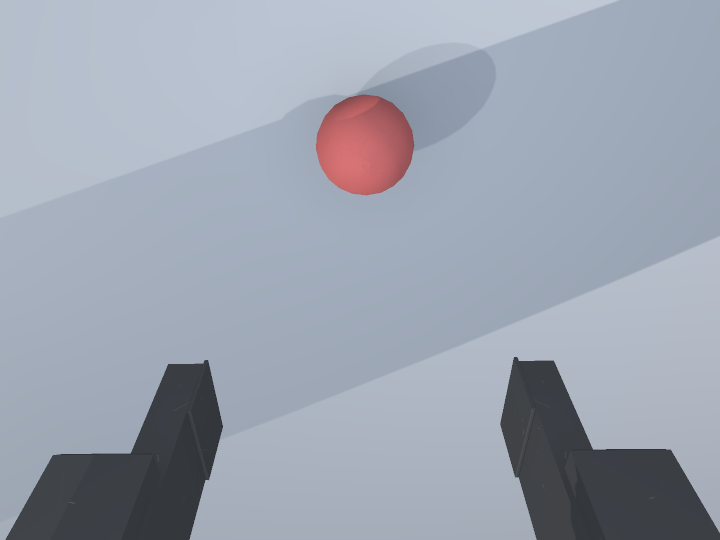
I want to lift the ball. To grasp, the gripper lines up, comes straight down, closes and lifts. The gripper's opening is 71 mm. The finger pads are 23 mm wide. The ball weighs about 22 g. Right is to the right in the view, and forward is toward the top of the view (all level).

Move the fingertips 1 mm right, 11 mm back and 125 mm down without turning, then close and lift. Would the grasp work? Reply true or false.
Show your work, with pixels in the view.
Open fingertips: (281, 204) and (439, 203)
Their height above the table: 23 mm
Way in: clear.
The fingers overlap it by 12 mm from their tips.
They only catch its edge, so the first finger pushes it aside.
Answer: false
